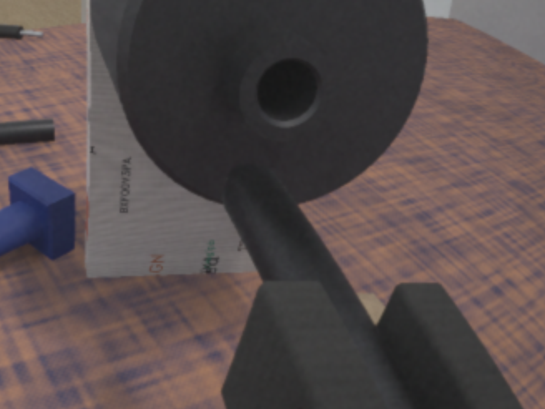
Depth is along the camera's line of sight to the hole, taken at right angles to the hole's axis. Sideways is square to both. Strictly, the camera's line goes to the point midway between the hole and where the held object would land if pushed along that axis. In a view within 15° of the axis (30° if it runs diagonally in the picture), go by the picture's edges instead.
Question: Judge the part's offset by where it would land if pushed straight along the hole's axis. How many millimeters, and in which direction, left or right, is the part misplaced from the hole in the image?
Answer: 16.6 mm, left
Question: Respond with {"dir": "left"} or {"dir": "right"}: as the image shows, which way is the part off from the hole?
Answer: {"dir": "left"}
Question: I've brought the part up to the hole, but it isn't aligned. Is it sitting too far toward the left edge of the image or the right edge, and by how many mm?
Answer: The left edge, 16.6 mm
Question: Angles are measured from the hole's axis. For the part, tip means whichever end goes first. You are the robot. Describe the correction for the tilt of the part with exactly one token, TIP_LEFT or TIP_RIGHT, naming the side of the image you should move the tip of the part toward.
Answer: TIP_RIGHT
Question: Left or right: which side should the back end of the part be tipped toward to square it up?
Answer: Left
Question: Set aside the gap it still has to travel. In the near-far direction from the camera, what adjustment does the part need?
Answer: Move it nearer the camera.
